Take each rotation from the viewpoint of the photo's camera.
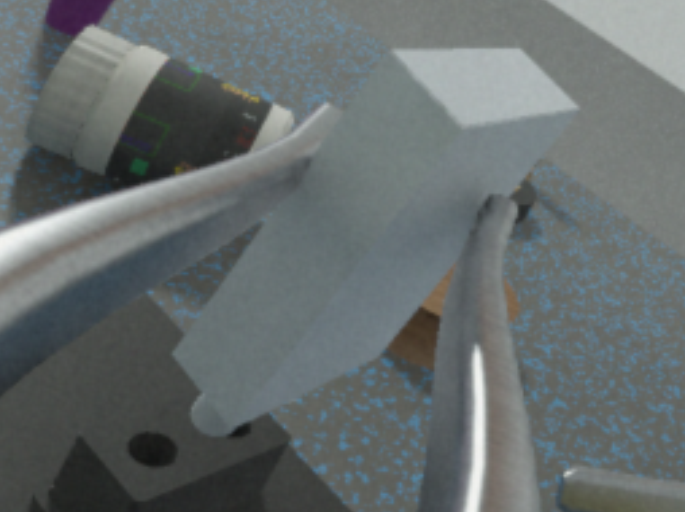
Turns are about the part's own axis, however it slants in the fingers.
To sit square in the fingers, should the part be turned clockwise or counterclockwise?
counterclockwise
